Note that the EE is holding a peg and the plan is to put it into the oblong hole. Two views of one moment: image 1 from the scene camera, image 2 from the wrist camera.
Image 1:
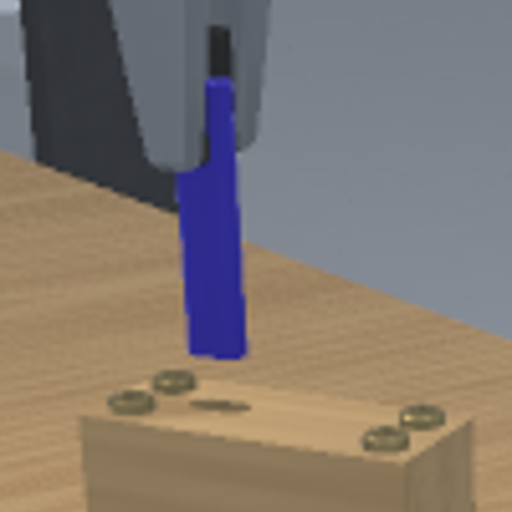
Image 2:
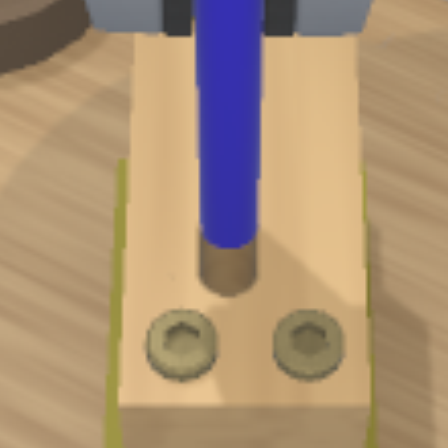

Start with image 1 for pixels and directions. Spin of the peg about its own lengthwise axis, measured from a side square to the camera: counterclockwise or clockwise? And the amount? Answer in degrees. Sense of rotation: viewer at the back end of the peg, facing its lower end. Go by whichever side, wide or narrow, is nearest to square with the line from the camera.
Can't tell exactly from this view: somewhere between 47.0° clockwise and 9.0° clockwise. A closer look or another angle would help.
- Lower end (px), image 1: (218,353)
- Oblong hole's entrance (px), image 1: (221,404)
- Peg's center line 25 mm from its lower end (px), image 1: (207,181)
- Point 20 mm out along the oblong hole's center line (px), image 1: (212,270)
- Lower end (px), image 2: (229,206)
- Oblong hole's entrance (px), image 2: (228,250)
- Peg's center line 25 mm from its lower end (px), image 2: (229,35)
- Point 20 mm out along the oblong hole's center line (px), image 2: (229,129)
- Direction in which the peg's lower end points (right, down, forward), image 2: [-0.05, 0.54, 0.84]
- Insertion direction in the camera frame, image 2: [-0.06, 0.54, 0.84]
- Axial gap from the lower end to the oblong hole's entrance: 7.8 mm
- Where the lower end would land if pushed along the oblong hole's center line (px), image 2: (229,250)
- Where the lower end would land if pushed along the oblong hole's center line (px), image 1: (221,404)
